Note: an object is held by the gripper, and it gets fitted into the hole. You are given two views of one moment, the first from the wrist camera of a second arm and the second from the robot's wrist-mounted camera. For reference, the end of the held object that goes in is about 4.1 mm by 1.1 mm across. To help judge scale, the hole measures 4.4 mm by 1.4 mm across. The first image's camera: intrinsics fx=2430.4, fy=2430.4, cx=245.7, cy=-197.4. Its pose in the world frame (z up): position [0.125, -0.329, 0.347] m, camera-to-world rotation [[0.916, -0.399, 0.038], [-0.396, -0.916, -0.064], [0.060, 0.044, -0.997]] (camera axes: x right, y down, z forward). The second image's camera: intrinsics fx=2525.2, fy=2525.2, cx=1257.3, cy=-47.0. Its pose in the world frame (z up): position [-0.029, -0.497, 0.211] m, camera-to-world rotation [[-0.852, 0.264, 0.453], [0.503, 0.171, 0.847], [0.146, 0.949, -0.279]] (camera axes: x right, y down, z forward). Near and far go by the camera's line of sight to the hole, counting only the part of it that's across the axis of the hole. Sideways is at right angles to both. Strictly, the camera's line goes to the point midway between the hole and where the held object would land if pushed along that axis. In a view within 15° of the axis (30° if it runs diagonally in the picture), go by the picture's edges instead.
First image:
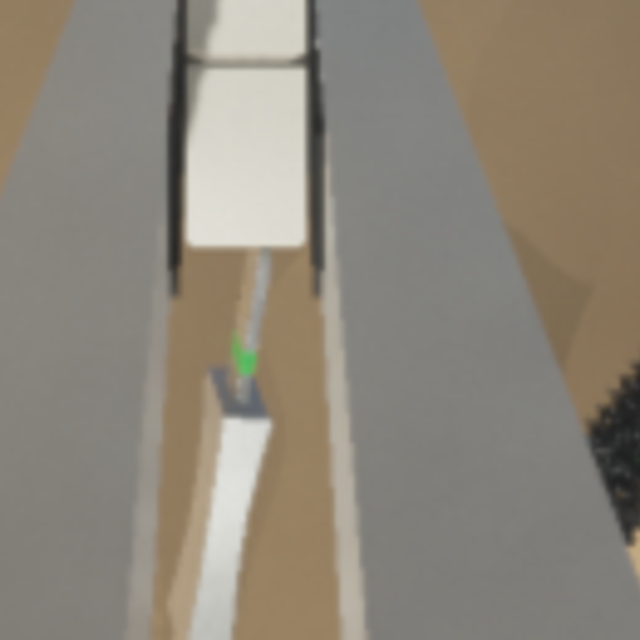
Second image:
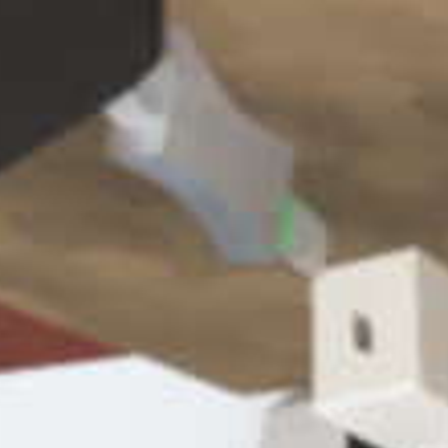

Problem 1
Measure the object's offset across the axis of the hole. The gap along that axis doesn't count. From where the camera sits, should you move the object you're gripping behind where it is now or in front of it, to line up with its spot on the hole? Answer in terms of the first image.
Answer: In front
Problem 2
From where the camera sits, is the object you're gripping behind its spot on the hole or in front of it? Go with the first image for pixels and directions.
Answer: Behind
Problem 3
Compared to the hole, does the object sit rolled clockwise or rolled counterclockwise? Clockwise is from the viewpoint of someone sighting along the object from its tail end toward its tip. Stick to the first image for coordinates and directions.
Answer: Clockwise
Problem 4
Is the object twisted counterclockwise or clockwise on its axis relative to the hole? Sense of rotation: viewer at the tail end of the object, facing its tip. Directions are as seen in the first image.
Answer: Clockwise
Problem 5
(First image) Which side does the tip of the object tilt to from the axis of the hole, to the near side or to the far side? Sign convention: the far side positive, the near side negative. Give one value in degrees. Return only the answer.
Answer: 1.4
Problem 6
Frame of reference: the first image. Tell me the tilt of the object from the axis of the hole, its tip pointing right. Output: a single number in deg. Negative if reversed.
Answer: 8.8
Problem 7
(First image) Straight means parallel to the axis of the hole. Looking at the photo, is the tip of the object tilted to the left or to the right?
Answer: To the right.
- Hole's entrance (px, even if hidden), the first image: [246, 216]
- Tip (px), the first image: [262, 243]
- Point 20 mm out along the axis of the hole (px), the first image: [246, 471]
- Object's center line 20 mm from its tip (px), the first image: [221, 491]
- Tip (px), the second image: [319, 259]
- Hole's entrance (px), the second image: [362, 327]
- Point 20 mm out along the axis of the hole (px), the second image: [220, 239]
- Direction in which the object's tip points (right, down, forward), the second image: [0.00, 0.44, 0.90]
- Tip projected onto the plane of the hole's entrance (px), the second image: [345, 276]
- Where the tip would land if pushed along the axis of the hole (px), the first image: [262, 193]
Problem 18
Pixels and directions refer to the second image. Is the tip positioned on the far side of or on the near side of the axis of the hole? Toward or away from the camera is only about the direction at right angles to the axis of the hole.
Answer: Far side
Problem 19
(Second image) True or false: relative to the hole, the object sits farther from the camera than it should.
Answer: True
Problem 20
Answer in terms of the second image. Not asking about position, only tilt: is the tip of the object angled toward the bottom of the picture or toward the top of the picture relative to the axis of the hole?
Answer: Down
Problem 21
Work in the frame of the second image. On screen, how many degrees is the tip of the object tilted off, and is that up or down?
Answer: 4.8°, down
